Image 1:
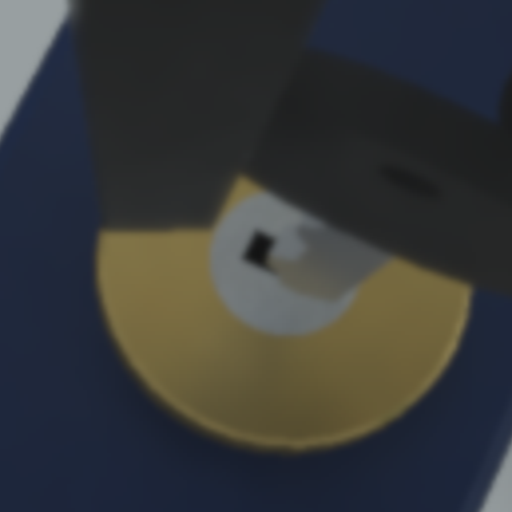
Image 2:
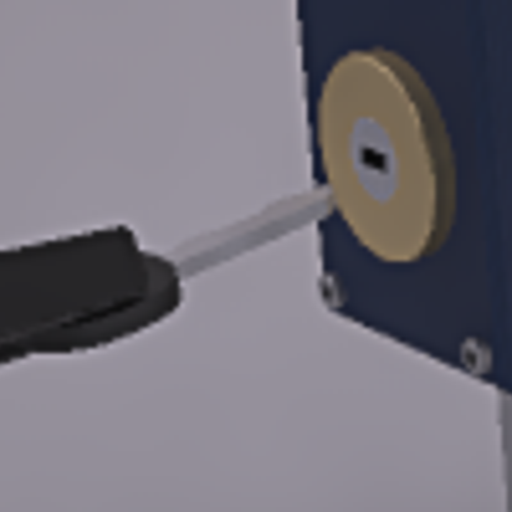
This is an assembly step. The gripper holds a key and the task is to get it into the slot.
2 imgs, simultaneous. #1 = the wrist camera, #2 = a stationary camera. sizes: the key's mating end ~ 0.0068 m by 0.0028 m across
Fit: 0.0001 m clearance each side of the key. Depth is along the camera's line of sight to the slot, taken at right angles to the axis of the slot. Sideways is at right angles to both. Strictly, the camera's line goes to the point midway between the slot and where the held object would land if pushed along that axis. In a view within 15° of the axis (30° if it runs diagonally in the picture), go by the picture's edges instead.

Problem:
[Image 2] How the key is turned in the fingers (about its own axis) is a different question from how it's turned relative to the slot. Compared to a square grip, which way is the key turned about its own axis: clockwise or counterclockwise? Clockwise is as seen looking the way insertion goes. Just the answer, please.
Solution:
clockwise
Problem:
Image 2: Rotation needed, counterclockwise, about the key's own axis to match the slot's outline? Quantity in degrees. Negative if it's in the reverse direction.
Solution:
-1
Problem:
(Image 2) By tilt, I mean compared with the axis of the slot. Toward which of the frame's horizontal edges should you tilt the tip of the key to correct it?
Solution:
Toward the bottom edge
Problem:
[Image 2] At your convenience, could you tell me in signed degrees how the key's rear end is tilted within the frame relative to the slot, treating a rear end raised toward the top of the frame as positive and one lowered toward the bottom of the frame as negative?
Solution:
-7°
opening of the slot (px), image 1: (285,262)
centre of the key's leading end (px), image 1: (296,274)
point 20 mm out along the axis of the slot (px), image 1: (327,191)
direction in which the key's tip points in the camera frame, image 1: [0.00, 0.15, 0.99]
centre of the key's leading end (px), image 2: (331,195)
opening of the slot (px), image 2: (374,159)
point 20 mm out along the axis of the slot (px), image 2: (256,191)
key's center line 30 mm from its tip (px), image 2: (158,270)
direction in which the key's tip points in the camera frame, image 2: [0.77, -0.31, 0.55]
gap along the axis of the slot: 0.84 cm
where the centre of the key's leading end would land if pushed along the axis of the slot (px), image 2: (379,181)
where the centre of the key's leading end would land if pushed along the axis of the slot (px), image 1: (280,300)
